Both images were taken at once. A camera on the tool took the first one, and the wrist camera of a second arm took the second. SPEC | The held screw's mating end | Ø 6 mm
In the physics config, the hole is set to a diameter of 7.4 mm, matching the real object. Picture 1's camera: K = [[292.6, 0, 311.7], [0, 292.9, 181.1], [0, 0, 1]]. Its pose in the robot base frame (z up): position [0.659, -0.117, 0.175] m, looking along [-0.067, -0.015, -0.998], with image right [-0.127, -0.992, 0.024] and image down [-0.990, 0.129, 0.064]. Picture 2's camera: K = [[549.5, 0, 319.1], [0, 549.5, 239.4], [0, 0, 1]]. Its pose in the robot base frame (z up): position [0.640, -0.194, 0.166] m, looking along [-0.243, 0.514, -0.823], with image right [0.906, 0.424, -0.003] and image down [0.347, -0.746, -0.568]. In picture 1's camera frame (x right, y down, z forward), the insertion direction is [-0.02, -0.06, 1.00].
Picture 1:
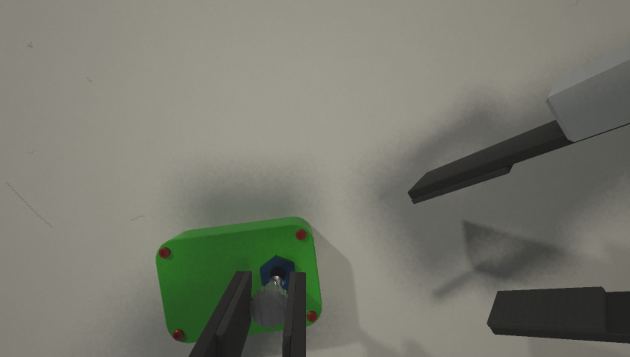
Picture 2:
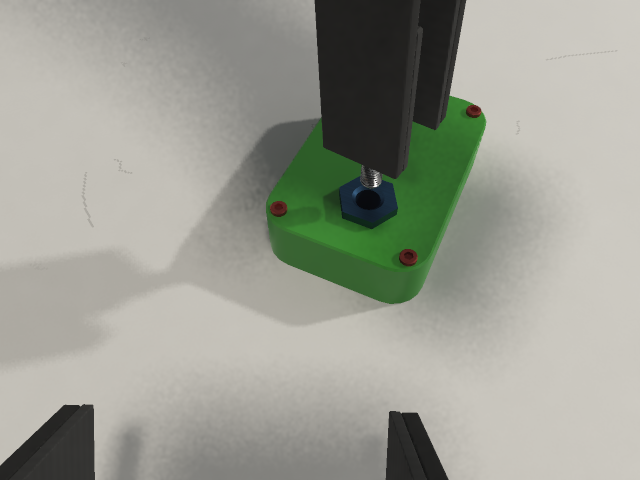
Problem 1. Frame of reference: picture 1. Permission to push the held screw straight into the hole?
Yes. It's lined up and straight, so push it straight in.
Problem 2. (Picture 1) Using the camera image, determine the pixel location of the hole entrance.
(277, 276)
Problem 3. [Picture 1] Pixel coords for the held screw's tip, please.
(275, 282)
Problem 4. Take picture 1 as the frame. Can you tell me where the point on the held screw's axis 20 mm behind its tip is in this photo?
(270, 304)
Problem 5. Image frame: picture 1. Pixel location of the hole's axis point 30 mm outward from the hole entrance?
(270, 308)
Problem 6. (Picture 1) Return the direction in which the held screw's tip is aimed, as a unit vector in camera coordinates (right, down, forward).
[-0.02, -0.07, 1.00]
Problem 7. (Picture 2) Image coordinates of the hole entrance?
(368, 197)
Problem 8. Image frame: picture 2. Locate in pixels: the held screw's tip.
(370, 180)
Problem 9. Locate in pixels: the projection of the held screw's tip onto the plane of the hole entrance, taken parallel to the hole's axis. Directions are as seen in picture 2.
(369, 197)
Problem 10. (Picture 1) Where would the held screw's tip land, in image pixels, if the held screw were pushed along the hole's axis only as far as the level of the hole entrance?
(277, 275)
